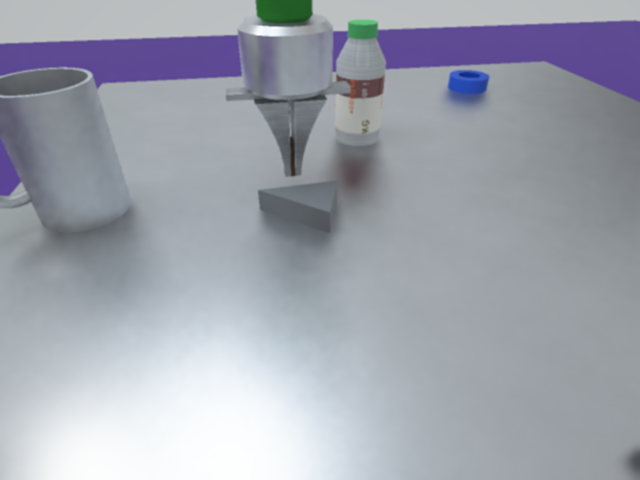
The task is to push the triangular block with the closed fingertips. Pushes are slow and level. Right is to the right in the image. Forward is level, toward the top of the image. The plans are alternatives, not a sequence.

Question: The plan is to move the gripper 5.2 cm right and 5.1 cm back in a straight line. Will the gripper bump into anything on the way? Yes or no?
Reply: Yes

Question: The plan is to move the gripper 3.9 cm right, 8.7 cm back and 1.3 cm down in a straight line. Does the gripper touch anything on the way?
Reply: Yes

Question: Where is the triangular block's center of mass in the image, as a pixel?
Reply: [308, 203]

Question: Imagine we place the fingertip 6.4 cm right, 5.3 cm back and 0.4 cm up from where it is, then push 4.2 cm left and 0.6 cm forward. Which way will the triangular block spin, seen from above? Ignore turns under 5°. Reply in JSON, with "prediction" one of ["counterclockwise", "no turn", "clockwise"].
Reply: {"prediction": "counterclockwise"}

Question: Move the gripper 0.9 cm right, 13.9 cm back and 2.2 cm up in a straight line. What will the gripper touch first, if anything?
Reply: The triangular block

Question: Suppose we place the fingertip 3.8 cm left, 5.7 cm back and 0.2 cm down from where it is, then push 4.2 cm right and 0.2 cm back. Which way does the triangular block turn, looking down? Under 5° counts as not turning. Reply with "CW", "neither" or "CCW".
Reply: CW
